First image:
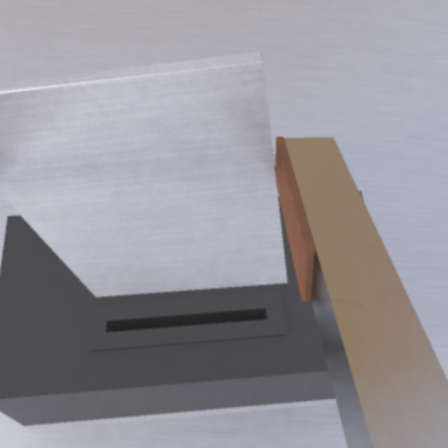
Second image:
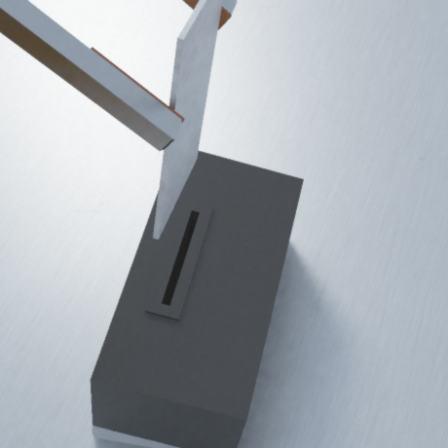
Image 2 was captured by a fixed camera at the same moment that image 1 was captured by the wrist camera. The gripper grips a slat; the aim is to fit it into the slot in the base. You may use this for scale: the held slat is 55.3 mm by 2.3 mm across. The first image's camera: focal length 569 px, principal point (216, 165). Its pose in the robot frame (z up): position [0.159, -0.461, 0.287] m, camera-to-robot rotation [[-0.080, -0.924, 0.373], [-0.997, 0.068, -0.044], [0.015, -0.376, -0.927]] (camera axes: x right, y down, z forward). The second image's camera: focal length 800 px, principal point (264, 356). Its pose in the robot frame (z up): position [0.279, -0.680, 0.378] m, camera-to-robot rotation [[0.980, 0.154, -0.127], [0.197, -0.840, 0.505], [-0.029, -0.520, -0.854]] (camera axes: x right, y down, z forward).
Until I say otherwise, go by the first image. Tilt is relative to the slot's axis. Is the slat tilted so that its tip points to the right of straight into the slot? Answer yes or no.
yes
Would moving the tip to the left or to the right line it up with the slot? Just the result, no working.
left
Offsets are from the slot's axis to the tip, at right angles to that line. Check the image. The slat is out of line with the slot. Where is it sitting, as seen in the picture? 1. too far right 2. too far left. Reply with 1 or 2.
1
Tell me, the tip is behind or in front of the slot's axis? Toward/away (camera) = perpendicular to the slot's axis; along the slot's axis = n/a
in front
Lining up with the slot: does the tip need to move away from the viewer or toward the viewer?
away
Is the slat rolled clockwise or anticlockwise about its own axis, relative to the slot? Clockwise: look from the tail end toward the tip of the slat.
clockwise
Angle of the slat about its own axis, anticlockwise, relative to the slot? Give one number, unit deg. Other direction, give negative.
-3.5
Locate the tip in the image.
(189, 286)
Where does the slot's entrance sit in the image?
(186, 320)
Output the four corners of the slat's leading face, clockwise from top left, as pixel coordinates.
(97, 289), (286, 275), (287, 283), (96, 297)
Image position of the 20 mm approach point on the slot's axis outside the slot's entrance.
(184, 300)
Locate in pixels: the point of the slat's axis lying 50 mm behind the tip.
(147, 201)
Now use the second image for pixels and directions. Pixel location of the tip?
(176, 196)
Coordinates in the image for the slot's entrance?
(181, 256)
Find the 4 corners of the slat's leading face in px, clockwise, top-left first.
(191, 157), (196, 159), (158, 239), (152, 238)
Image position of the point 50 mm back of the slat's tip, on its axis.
(190, 97)
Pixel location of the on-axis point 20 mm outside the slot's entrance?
(184, 230)
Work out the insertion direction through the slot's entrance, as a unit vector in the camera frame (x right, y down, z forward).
[-0.17, 0.48, 0.86]
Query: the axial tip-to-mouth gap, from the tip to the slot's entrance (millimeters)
44.3 mm
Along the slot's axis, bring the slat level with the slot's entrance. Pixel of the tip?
(169, 257)
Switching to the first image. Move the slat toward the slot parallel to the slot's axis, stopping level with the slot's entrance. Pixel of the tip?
(194, 333)
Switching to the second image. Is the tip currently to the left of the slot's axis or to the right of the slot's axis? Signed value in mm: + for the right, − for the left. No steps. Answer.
-5.5
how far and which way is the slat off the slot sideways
5.5 mm left
